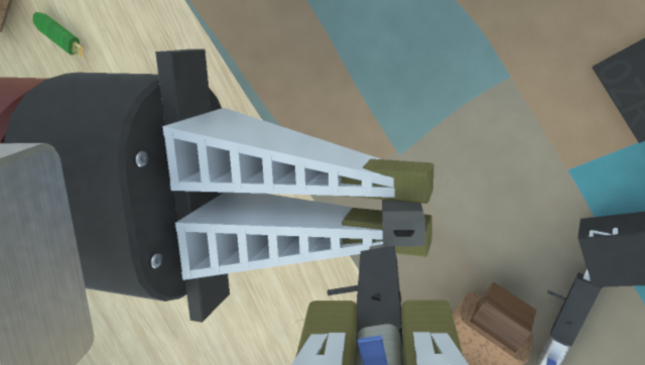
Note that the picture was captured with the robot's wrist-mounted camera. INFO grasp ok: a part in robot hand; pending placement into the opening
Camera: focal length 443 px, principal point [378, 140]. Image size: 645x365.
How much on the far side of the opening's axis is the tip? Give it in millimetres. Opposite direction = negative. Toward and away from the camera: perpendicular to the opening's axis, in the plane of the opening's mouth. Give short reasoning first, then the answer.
Tip at [378, 246], opening at [403, 233]
Gap along the axis ≈ 0.2 mm
Pushed straight in, it lands at [378, 246]
Its miss has a component of 11.7 px farther from the camera
Scale that way ≈ 3.29 px/mm
Offset = 11.7 / 3.29 = 3.6 mm
=> 3.6

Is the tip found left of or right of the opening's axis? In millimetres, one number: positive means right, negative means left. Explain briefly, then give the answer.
Tip at [378, 246], opening at [403, 233]
Gap along the axis ≈ 0.2 mm
Pushed straight in, it lands at [378, 246]
Its miss has a component of 26.0 px left
Scale that way ≈ 3.61 px/mm
Offset = 26.0 / 3.61 = 7.2 mm
=> -7.2

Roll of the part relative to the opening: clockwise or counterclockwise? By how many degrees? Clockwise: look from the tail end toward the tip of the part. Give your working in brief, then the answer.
Across its tip, its midline runs from [369, 248] to [387, 245]
Matched to the opening, that would run from [369, 246] to [387, 246]
So it's rolled about 10° counterclockwise
=> Counterclockwise, 10°
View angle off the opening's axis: 27°
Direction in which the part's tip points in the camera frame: [0.00, -0.25, 0.97]
